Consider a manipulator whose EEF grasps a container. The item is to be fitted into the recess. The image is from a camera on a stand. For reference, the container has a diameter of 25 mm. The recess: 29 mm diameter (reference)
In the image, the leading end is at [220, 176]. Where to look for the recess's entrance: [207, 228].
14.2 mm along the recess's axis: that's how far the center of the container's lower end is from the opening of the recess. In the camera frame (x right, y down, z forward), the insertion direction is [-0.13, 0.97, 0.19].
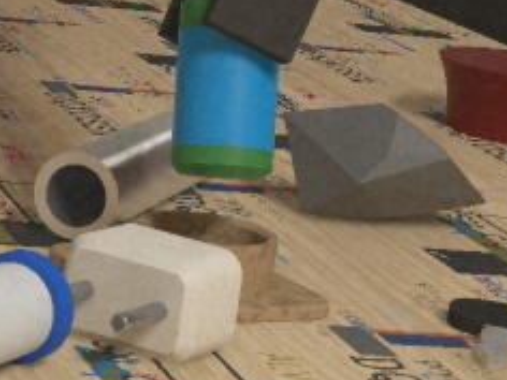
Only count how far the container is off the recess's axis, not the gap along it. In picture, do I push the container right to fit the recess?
No

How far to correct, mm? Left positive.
1.3 mm

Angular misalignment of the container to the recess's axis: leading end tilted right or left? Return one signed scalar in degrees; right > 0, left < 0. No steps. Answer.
5

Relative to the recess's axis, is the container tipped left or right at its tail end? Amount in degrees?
Left, 5°

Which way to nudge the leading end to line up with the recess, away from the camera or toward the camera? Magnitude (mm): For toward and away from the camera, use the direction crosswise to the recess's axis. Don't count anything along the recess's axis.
Unclear from this view: somewhere between 2.0 mm toward and 8.0 mm away. I'd look again from closer, or from another side.

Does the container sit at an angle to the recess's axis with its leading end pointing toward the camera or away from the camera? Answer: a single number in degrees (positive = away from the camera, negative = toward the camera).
-15
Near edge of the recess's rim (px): [205, 241]
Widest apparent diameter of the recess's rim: 117 px
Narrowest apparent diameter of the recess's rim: 26 px
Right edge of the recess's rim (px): [266, 237]
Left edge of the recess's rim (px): [149, 220]
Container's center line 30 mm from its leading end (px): [228, 54]
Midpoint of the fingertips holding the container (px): [222, 48]
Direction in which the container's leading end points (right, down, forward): [-0.07, 0.99, -0.08]
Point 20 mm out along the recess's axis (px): [219, 149]
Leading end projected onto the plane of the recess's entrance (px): [212, 232]
